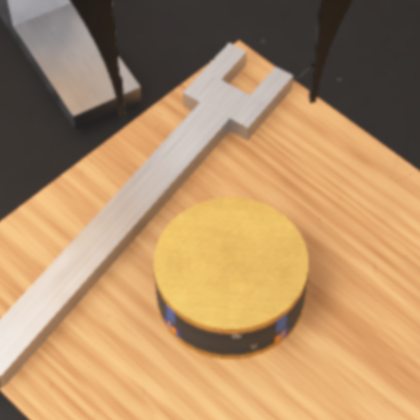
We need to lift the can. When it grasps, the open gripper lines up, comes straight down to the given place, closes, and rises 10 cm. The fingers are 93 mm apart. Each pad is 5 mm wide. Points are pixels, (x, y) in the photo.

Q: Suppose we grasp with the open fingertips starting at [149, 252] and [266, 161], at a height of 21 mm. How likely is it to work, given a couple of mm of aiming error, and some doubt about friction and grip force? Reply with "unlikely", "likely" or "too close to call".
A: unlikely
